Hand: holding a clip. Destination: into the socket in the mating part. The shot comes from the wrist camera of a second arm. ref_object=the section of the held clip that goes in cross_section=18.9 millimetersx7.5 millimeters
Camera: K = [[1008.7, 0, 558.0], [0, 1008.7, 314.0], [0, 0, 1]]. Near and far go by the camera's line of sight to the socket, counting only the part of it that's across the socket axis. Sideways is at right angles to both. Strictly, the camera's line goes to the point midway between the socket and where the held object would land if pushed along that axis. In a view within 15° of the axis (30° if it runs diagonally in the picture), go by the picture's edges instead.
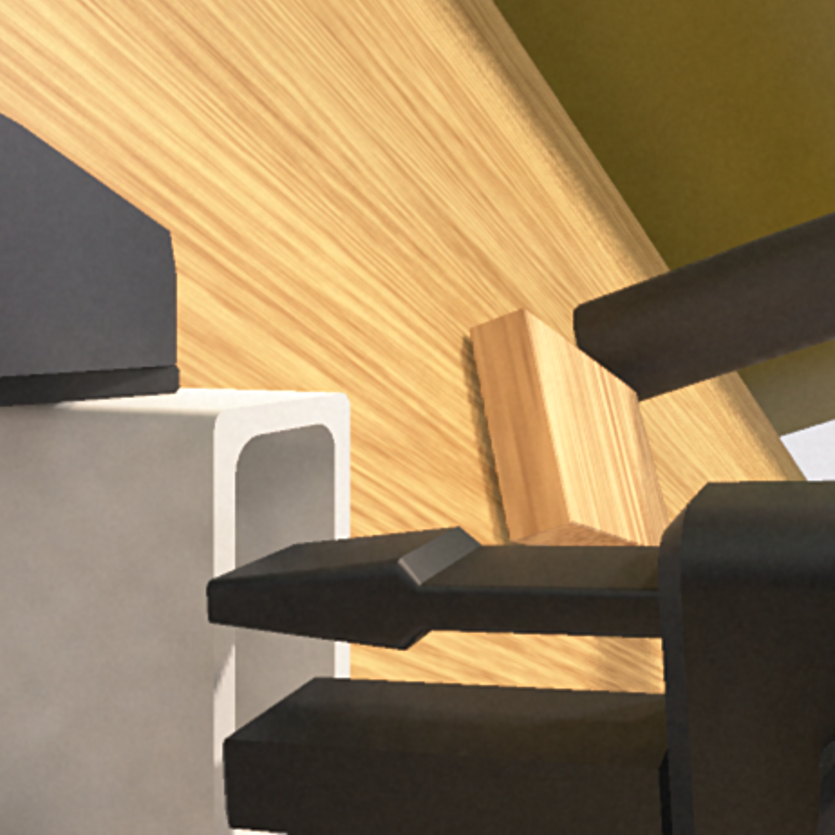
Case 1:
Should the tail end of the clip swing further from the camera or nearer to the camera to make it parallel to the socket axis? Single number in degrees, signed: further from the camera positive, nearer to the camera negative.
-1.7
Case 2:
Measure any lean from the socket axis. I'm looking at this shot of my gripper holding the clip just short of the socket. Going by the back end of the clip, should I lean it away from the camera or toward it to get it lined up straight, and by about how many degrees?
Toward the camera, 1.7°
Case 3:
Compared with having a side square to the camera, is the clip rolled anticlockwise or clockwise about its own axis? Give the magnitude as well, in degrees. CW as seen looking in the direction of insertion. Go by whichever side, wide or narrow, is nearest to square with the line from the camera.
24.6° anticlockwise
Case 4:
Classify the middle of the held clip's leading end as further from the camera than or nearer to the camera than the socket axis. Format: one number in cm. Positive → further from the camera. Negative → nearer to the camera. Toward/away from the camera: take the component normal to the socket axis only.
-0.37
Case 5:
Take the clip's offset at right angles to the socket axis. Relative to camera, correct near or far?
Far
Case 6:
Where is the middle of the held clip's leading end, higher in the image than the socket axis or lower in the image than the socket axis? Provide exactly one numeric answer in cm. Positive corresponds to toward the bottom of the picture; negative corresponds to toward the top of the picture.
0.56
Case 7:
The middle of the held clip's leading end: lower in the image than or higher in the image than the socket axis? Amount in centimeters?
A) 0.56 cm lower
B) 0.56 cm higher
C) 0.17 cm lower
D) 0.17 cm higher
A
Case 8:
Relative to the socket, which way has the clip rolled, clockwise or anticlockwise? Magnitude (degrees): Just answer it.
0.5° anticlockwise
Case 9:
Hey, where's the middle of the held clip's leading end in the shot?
(266, 745)
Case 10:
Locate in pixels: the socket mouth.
(289, 623)
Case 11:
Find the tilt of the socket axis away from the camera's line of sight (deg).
57.0
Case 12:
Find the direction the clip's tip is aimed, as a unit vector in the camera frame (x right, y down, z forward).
[-0.96, 0.06, 0.28]
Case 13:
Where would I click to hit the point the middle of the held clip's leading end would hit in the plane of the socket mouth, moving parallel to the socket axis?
(218, 737)
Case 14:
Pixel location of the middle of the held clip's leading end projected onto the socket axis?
(333, 629)
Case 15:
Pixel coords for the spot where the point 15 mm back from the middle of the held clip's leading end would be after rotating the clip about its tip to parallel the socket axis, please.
(576, 799)
